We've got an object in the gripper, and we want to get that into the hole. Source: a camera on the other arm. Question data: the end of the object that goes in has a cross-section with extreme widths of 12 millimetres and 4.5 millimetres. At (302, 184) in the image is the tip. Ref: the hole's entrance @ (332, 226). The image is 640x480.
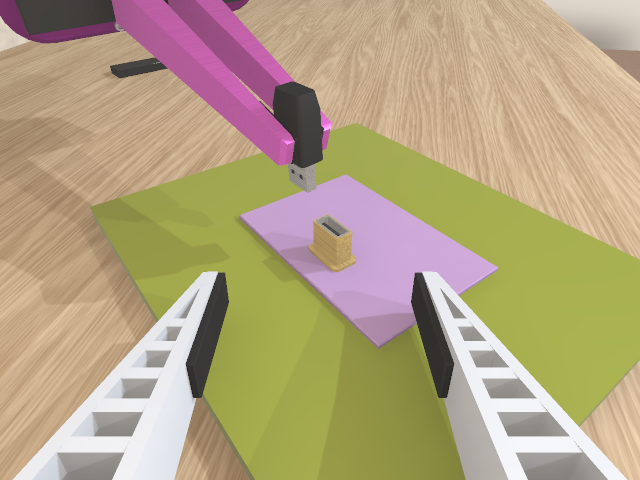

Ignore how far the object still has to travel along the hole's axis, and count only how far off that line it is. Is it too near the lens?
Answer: No
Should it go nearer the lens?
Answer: Yes
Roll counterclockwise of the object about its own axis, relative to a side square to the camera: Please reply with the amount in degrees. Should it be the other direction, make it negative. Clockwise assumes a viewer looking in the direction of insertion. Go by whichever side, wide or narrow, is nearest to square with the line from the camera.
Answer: 34
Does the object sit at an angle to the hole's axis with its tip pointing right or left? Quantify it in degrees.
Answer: right, 3°
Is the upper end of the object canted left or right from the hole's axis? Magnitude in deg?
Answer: left, 3°
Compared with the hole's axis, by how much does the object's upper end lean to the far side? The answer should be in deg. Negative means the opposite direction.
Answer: -1
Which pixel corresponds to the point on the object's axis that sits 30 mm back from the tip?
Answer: (296, 110)
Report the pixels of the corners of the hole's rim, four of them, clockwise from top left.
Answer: (317, 220), (327, 216), (347, 231), (337, 236)
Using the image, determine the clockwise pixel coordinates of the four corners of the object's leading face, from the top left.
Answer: (289, 181), (298, 177), (316, 188), (307, 193)
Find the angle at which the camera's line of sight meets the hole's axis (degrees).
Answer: 54°
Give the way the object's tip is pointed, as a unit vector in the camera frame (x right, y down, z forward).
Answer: [0.05, 0.78, 0.63]
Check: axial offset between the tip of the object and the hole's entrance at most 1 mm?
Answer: no
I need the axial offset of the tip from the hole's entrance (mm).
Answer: 10.7 mm
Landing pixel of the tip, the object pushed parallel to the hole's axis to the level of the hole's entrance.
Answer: (303, 207)
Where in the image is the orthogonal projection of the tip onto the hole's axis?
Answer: (333, 202)
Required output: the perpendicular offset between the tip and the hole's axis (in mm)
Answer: 17.0 mm
